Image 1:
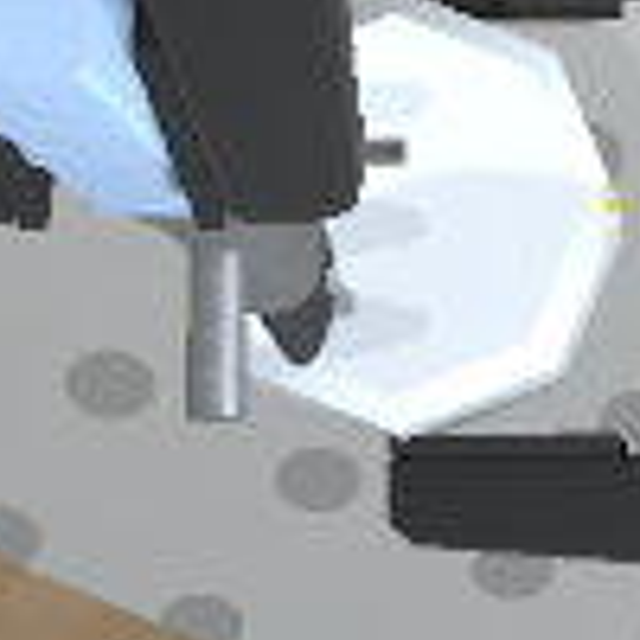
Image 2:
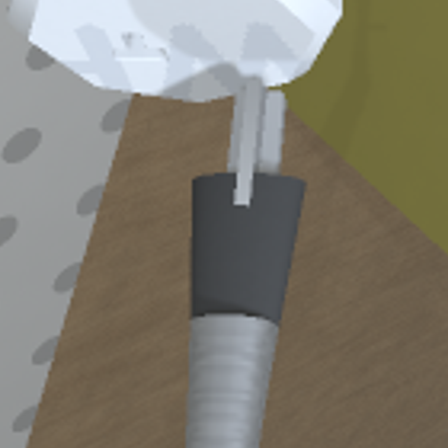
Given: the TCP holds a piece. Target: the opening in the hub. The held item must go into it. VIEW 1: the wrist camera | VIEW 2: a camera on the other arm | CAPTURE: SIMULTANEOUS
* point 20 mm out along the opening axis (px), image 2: [112, 254]
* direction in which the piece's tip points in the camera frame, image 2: [0.02, -0.90, 0.43]
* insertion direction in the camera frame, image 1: [-0.05, 0.06, 1.00]

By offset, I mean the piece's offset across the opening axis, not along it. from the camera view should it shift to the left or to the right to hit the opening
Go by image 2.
to the left

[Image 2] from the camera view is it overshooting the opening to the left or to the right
to the right

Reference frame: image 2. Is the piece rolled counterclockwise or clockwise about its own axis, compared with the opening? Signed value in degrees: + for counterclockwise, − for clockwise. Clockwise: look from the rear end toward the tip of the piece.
0
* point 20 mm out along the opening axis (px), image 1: [341, 97]
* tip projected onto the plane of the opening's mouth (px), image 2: [260, 58]
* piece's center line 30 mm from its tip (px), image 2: [225, 419]
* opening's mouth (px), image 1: [369, 150]
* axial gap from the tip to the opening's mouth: 3.1 mm
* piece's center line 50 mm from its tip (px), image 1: [170, 158]
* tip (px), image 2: [258, 88]
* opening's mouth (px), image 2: [135, 46]
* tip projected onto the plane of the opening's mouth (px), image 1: [327, 312]

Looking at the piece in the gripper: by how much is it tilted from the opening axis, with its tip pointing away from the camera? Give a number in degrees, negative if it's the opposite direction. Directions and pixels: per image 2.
-3

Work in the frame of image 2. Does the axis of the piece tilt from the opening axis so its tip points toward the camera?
yes
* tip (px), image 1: [322, 307]

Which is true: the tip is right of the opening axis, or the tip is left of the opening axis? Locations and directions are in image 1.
left

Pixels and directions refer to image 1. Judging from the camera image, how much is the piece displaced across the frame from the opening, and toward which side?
2.7 mm toward the left
